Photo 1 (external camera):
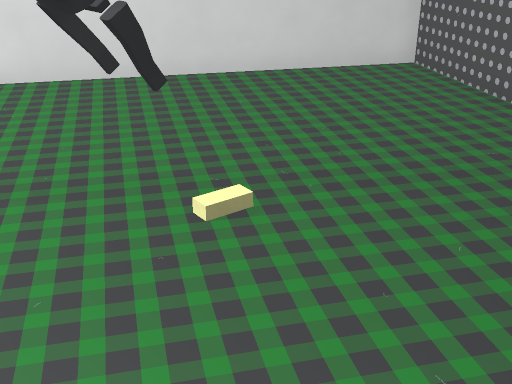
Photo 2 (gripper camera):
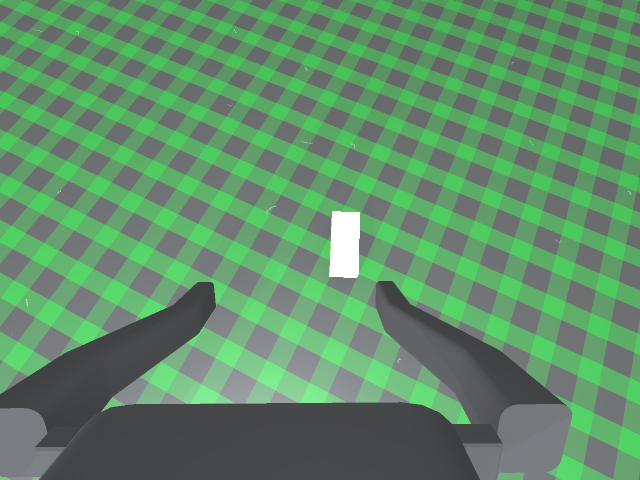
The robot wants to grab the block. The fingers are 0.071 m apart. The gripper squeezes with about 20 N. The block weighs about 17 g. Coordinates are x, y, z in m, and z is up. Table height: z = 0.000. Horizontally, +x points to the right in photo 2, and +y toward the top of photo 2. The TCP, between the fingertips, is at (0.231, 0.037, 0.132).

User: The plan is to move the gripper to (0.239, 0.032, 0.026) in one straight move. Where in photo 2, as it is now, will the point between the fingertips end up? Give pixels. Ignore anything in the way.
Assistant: (315, 326)

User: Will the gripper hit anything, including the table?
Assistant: No.
